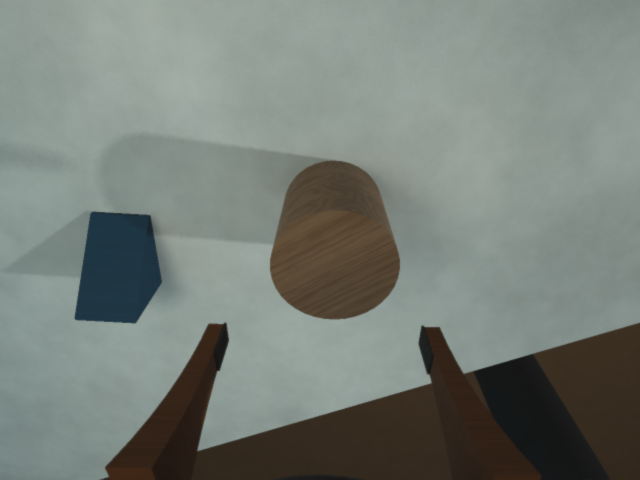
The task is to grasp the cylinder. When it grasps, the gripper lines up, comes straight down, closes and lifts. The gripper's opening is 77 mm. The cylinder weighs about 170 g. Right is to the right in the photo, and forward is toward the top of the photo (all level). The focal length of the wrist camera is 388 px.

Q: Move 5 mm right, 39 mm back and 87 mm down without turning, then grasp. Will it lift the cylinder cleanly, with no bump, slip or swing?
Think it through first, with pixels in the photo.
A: Open fingertips: (273, 283) and (392, 285)
Their height above the table: 44 mm
Way in: clear.
The fingers overlap it by 34 mm from their tips.
They meet a corner or a slope.
That's too steep for friction to hold.
Answer: No.

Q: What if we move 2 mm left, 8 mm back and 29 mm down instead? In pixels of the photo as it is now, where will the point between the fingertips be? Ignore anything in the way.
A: (320, 303)

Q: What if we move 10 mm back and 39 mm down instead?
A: (324, 293)
